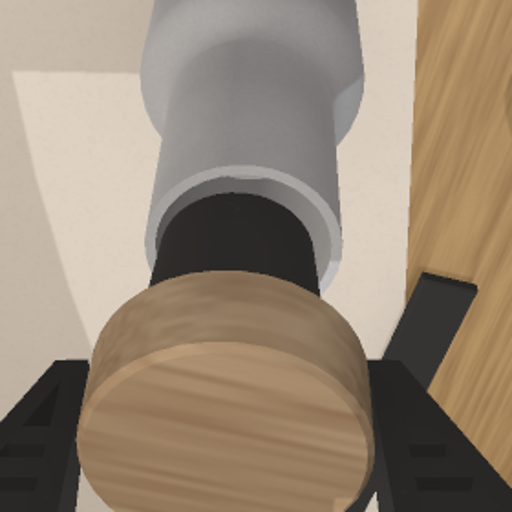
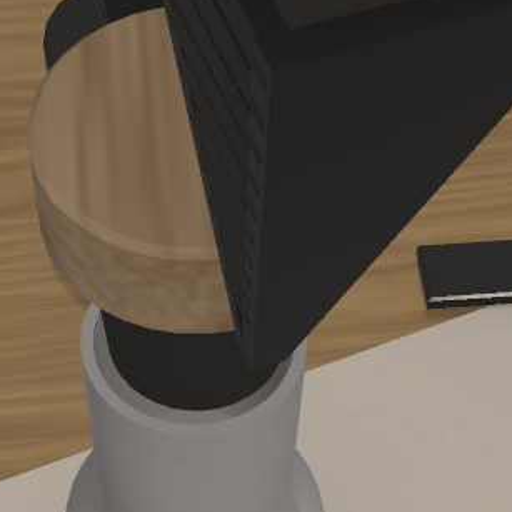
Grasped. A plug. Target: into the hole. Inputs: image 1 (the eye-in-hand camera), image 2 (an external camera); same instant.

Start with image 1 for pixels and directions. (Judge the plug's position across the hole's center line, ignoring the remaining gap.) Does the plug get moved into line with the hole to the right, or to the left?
right

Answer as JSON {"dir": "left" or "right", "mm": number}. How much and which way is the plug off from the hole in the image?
{"dir": "left", "mm": 1.0}

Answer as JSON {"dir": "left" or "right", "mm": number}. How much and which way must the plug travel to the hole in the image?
{"dir": "right", "mm": 1.0}
